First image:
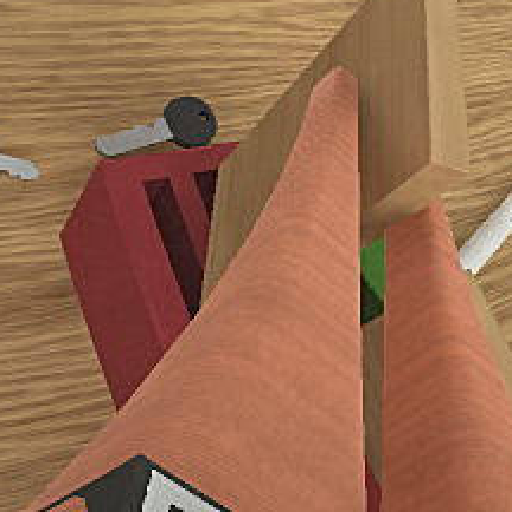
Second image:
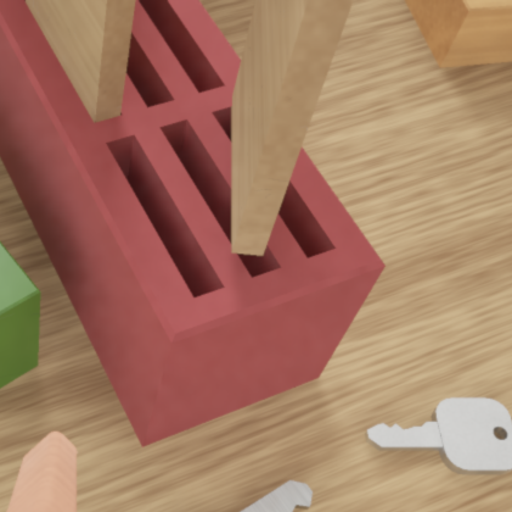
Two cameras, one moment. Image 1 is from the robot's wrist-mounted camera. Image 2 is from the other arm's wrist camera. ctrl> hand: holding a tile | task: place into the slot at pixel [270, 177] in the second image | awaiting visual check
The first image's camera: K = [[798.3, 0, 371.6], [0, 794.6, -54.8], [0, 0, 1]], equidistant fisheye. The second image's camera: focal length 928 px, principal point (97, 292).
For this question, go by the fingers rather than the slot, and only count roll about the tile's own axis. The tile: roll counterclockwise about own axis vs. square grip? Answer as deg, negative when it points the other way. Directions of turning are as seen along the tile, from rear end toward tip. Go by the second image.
21.6

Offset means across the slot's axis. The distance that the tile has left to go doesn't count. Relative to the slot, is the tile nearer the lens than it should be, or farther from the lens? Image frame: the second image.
Nearer

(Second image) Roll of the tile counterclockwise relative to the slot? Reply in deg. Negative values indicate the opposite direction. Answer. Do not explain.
-28.5

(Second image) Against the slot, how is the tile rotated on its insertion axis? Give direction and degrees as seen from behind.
Clockwise 28.5°
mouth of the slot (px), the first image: (185, 263)
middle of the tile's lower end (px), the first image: (220, 250)
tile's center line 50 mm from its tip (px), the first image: (314, 164)
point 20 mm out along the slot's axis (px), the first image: (213, 235)
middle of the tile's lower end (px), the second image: (246, 172)
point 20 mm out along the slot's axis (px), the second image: (291, 118)
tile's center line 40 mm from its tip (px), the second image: (285, 38)
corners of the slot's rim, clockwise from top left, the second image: (211, 112), (238, 104), (336, 248), (307, 258)
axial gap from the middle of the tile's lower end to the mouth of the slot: 5.1 mm
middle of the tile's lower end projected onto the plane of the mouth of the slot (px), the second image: (241, 186)
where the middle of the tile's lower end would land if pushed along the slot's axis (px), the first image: (213, 256)
